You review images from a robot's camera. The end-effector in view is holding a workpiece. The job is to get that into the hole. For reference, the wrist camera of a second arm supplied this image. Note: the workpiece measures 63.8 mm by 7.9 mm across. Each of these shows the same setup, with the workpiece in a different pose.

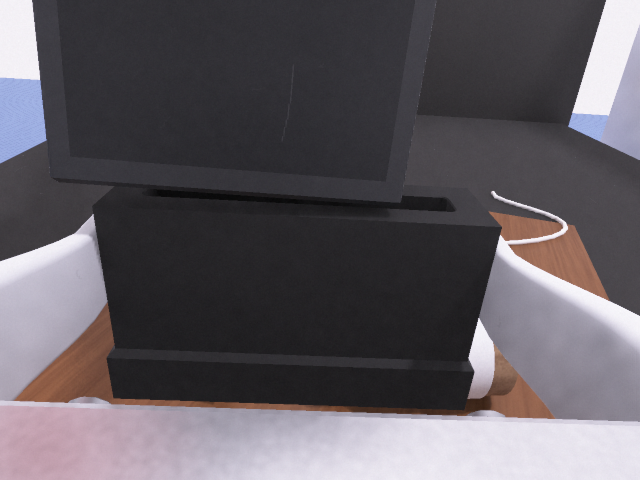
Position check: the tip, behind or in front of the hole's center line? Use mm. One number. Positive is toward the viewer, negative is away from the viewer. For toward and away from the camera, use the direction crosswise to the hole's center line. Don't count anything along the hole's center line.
7.6
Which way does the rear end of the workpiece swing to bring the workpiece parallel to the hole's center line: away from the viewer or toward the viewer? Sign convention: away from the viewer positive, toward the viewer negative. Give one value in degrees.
-5
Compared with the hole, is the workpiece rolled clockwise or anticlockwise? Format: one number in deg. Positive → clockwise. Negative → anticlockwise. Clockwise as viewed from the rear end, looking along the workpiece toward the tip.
-5
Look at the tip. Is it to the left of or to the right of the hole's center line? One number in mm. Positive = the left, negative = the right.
13.3
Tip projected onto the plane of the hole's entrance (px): [235, 208]

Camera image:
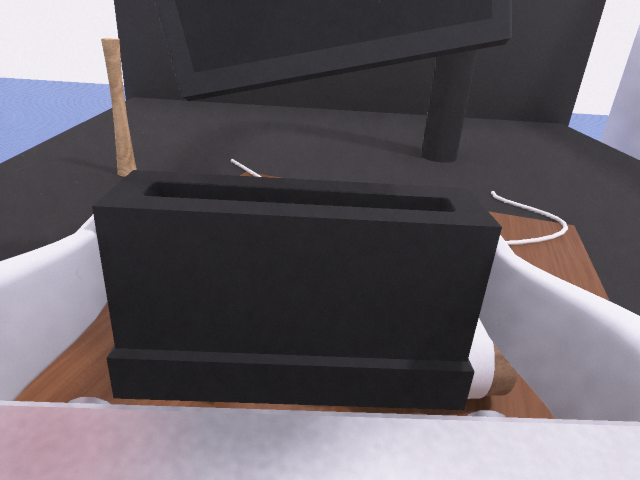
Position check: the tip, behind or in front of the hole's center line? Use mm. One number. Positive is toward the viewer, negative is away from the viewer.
-4.5
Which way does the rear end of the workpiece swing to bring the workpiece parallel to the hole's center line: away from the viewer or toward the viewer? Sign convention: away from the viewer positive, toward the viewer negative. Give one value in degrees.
0
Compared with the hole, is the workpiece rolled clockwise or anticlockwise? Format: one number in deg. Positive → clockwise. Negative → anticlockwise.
0
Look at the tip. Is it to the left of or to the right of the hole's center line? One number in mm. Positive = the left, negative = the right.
-6.8
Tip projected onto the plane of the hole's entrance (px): [333, 191]

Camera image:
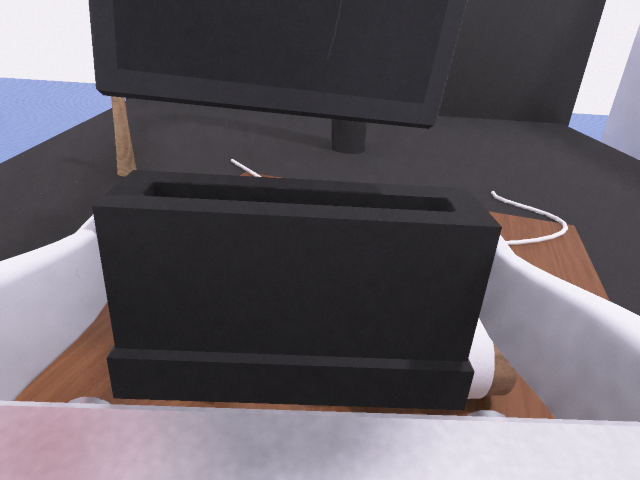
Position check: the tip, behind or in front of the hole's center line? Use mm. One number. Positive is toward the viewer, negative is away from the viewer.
0.2
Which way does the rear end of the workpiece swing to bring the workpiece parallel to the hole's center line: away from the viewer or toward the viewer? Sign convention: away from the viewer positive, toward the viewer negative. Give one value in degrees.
3
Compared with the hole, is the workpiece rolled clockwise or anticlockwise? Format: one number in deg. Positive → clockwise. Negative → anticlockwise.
-8
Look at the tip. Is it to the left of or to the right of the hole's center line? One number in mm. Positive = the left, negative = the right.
5.8
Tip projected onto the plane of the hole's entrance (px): [274, 195]

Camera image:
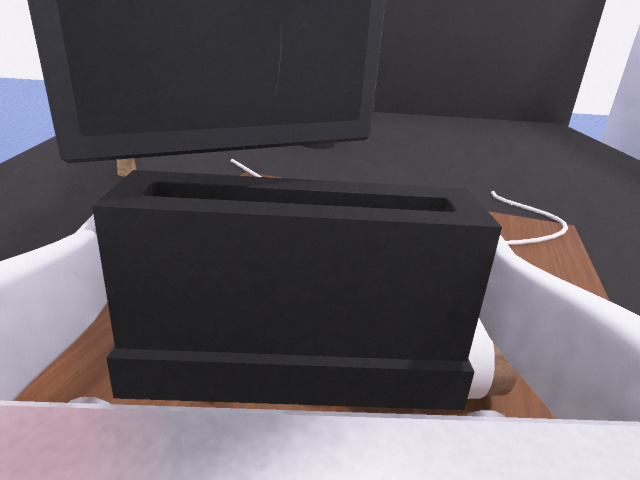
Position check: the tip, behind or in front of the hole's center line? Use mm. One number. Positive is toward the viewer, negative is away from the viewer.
-4.8
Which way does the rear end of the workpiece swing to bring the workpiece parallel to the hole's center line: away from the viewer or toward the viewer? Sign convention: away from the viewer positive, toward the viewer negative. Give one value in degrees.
2
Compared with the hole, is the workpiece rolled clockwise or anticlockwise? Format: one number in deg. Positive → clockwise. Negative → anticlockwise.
-25
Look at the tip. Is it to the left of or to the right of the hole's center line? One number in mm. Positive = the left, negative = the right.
14.7
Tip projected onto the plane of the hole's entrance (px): [233, 186]

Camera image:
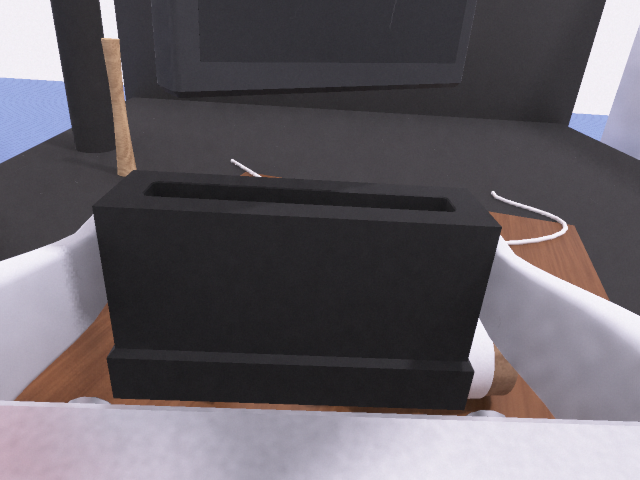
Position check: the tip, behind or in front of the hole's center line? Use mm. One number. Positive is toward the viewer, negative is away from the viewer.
3.5
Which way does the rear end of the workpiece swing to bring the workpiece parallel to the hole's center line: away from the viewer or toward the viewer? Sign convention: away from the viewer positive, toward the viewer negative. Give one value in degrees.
0
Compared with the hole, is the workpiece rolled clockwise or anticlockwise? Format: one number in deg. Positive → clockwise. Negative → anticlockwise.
-35
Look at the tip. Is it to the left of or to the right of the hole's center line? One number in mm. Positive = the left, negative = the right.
-5.4
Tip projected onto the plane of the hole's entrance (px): [327, 203]

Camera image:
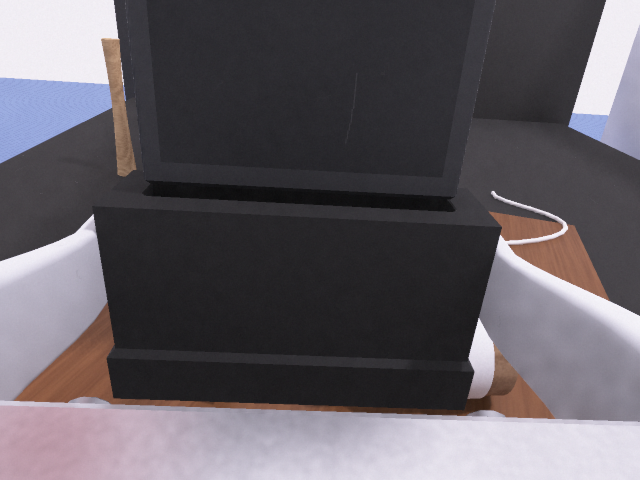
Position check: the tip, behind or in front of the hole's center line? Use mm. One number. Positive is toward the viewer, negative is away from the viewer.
0.0
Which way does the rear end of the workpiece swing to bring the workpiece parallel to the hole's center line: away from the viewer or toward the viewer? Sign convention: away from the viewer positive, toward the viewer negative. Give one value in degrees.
0
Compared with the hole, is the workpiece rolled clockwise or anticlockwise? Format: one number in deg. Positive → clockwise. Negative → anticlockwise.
0
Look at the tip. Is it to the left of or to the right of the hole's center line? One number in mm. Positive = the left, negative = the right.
0.0
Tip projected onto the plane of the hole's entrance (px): [302, 196]
